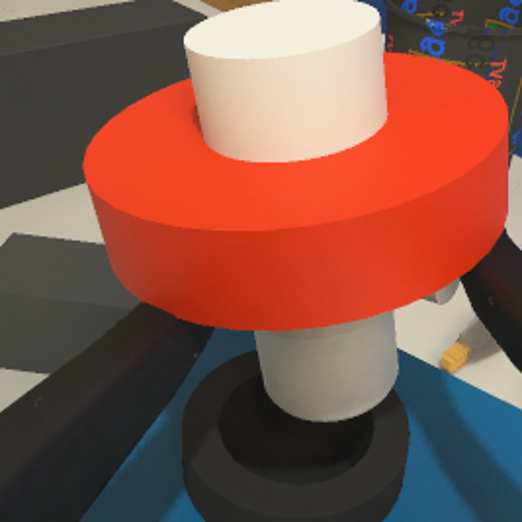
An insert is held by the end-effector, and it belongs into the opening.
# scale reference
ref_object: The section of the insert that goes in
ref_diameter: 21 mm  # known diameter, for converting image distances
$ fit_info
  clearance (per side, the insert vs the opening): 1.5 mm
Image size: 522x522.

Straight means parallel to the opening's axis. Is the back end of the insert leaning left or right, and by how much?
Left, 10°
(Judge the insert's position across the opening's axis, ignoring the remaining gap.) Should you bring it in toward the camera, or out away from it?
In toward the camera
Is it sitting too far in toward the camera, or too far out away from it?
Too far out away from it
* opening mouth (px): (297, 420)
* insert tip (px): (331, 374)
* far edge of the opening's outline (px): (302, 367)
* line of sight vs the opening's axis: 44°
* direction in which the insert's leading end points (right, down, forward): [0.10, 0.87, 0.48]
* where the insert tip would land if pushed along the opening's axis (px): (328, 402)
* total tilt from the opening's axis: 11°
